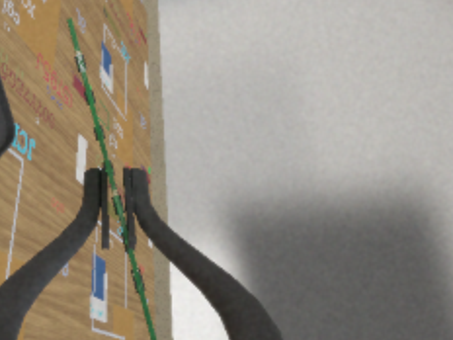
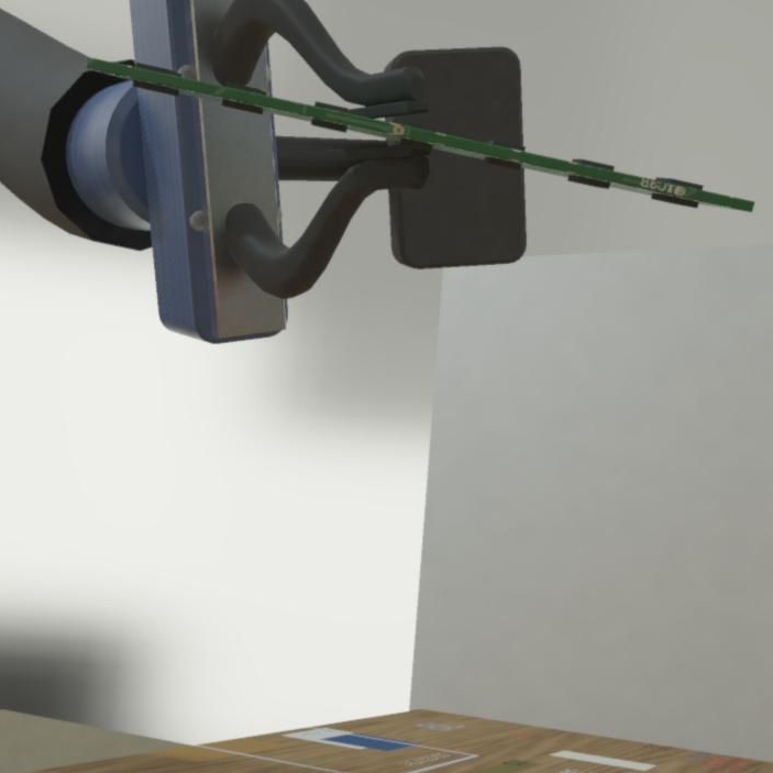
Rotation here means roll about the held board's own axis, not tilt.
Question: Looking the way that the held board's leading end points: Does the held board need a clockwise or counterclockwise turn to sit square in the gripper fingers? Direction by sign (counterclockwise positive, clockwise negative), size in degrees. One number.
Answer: -15
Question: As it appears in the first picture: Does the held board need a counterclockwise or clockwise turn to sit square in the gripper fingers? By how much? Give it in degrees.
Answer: Clockwise, 15°
